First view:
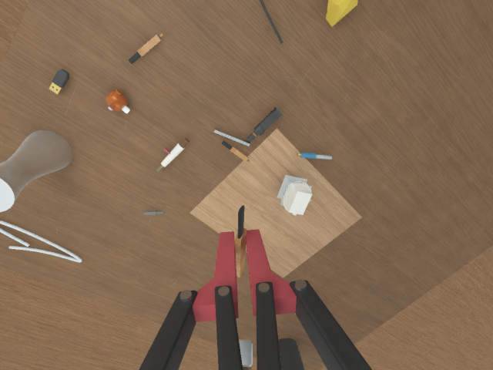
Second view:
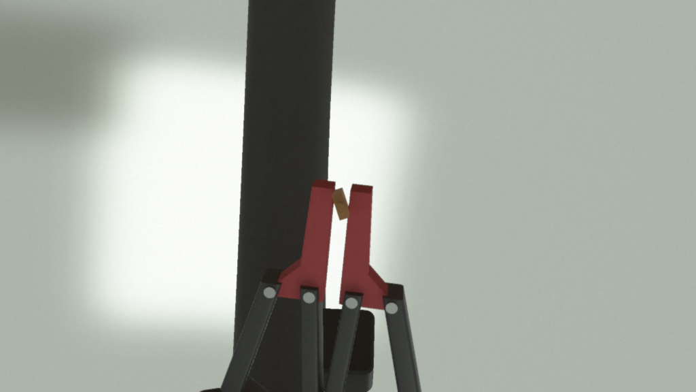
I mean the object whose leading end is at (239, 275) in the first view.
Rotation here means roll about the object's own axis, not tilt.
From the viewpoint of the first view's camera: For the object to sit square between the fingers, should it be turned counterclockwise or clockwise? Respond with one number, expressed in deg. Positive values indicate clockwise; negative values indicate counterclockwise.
-24
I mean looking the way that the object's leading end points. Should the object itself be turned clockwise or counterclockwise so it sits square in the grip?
counterclockwise
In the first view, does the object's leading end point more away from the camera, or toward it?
away
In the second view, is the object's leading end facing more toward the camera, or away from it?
toward
